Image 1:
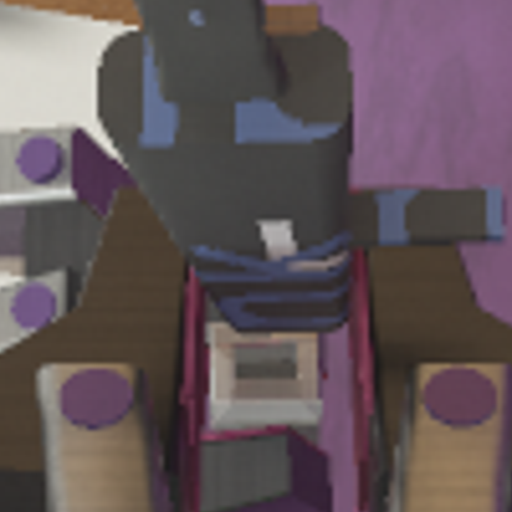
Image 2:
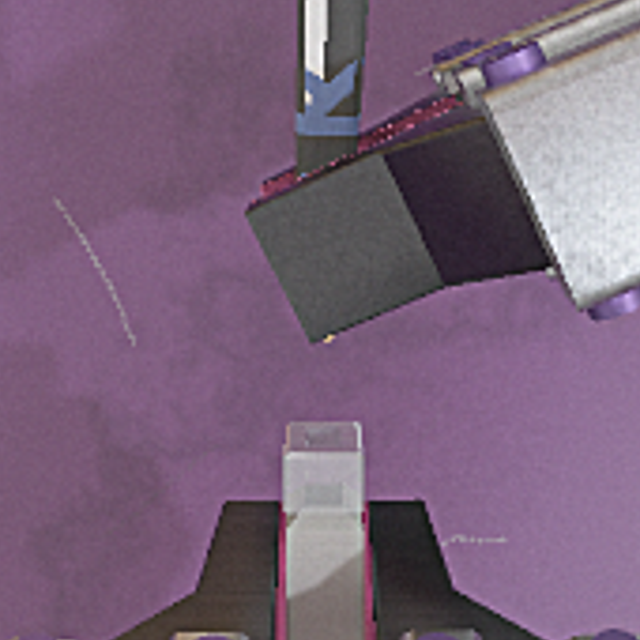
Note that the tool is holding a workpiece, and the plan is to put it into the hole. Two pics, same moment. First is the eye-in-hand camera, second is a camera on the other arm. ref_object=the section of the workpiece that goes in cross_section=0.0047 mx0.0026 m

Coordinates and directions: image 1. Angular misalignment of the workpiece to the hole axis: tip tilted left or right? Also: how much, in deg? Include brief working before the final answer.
Tip at (292, 321)
50 mm back along its center line: (212, 45)
If it were straight, that would be at (301, 3)
The difference has a component of 87.9 px left
At about 20.13 px/mm, that's 87.9 / 20.13 = 4.4 mm
Its back end leans asin(4.4 / 50) = 5° that way, so its tip points right
Answer: Right, 5 deg
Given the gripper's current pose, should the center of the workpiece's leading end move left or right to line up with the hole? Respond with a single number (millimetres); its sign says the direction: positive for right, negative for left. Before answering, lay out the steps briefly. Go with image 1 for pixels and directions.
Tip at (292, 321), hole at (264, 360)
Gap along the axis ≈ 9.5 mm
Pushed straight in, it lands at (292, 357)
Its miss has a component of 27.2 px right
Scale that way ≈ 12.04 px/mm
Offset = 27.2 / 12.04 = 2.3 mm
Answer: -2.3
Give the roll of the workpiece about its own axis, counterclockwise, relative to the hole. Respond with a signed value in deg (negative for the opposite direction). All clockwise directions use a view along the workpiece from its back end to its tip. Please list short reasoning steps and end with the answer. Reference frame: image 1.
Across its tip, its midline runs from (266, 321) to (319, 320)
Matched to the hole, that would run from (266, 322) to (319, 319)
So it's rolled about 2° clockwise
Answer: -2
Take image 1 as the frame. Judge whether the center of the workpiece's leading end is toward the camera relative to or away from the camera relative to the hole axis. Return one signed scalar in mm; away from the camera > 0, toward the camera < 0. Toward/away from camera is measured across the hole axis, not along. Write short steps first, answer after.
Image 1: tip at (292, 321), hole at (264, 360)
Image 2: tip at (320, 332), hole at (323, 436)
Let g be the gap along the axis, d the offset away from image 1's camera, and s the offset to the right in image 1
s ≈ 2.3 mm
In image 1 it looks 3.0 mm out along the axis: 0.29 g + 0.96 d - 0.03 s = 3.0
In image 2 it looks 9.7 mm out along the axis: 0.95 g + 0.01 d + 0.32 s = 9.7
Solving: g = 9.4 mm, d = 0.3 mm
Answer: 0.3
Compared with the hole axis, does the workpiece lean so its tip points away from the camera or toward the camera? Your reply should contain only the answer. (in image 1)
Away
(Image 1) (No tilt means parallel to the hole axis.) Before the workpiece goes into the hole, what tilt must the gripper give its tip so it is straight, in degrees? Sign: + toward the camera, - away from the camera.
+3°
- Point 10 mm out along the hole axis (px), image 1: (263, 322)
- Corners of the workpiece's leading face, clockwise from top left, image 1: (266, 308), (318, 306), (319, 334), (266, 335)
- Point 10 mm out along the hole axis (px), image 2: (322, 332)
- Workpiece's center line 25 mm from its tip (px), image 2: (331, 64)
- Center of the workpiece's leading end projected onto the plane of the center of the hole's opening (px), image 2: (321, 428)
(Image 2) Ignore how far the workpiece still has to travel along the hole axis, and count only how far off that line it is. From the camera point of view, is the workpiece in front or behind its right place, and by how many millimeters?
Behind, 2.3 mm
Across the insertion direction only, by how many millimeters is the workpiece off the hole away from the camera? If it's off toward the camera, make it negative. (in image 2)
+2.3 mm
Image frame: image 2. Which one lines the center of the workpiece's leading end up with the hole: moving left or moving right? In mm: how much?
Right, 0.2 mm
